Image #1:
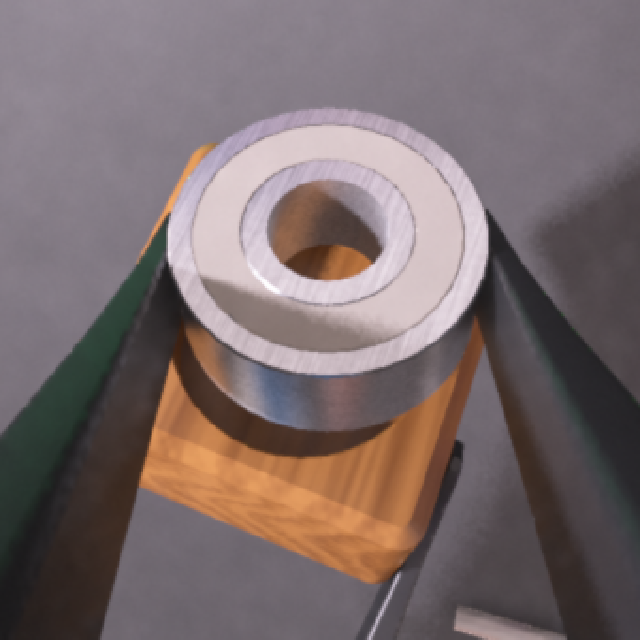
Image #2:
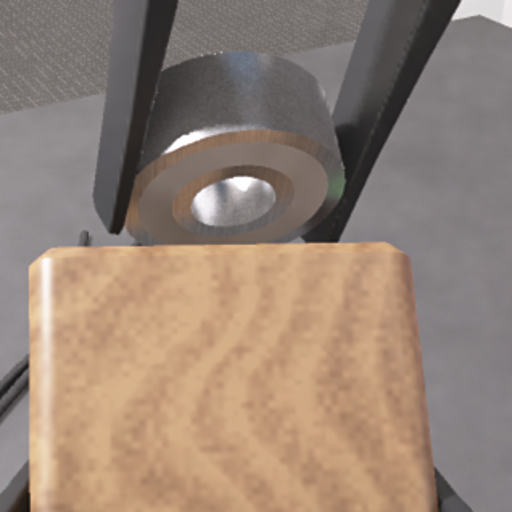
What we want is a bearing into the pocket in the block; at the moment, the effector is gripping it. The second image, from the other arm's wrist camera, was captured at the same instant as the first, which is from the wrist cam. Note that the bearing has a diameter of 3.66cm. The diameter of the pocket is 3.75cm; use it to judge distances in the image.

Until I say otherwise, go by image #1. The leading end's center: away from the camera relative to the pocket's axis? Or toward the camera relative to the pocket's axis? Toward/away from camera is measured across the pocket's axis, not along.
Toward
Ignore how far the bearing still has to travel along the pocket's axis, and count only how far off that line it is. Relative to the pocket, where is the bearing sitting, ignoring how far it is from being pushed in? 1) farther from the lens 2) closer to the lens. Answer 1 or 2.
2
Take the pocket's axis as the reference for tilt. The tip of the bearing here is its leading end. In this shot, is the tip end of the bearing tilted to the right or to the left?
It's tilted to the right.
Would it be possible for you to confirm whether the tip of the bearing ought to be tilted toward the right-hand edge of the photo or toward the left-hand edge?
It ought to be tilted toward the left-hand edge.
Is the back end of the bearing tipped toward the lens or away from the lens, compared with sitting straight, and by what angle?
Away from the lens, 8°
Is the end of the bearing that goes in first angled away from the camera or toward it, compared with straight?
toward
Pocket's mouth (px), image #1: [303, 320]
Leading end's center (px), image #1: [328, 291]
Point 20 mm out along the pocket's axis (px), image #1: [306, 263]
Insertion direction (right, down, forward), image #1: [-0.01, 0.49, 0.87]
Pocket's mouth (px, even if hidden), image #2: [217, 299]
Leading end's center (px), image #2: [233, 203]
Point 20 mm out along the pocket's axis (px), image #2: [211, 183]
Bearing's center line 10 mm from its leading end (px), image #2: [224, 151]
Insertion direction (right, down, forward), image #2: [0.06, 0.98, -0.21]
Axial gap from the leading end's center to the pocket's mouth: 16.1 mm
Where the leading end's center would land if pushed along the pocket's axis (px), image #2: [239, 297]
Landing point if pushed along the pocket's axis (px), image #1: [324, 334]
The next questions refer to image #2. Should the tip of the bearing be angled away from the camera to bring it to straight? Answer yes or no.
yes
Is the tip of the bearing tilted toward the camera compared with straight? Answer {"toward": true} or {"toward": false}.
{"toward": true}
